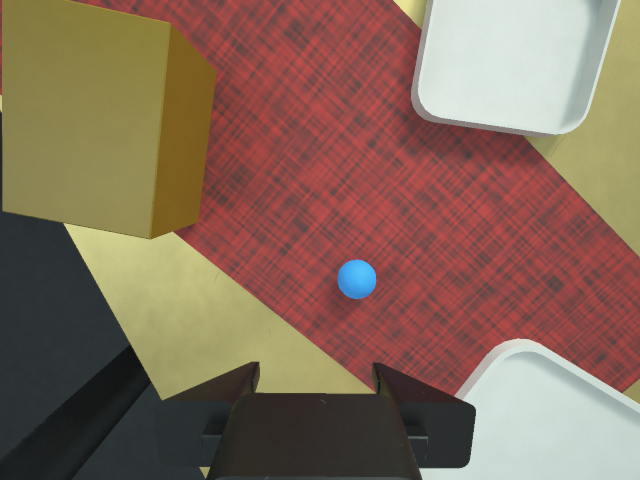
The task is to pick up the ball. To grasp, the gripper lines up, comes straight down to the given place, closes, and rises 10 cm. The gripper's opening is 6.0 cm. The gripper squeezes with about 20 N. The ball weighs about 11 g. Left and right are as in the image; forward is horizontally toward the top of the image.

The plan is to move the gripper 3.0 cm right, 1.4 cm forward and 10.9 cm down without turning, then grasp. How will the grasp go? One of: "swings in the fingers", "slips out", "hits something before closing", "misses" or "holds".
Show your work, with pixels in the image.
Open fingertips: [317, 278] and [385, 279]
Their height above the table: 1.0 cm
Way in: clear.
The fingers overlap it by 2.3 cm from their tips.
Width at the pads: 3.2 cm
Once gripped, the pads press on it head-on.
Weight: about 11 g
Center of mass: [356, 279], 0.2 cm horizontally from the middle of where it's gripped
The pads can hold that.
Answer: holds

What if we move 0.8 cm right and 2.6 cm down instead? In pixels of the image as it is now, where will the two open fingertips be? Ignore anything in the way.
[280, 343] and [377, 343]

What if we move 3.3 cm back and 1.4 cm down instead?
[266, 403] and [366, 404]

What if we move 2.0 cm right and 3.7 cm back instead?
[298, 428] and [405, 429]

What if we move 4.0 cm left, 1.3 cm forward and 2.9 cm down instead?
[202, 322] and [299, 322]

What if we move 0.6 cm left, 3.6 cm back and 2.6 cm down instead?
[259, 395] and [353, 395]

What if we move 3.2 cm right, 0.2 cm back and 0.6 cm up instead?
[320, 379] and [435, 380]

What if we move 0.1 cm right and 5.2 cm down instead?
[274, 324] and [360, 325]
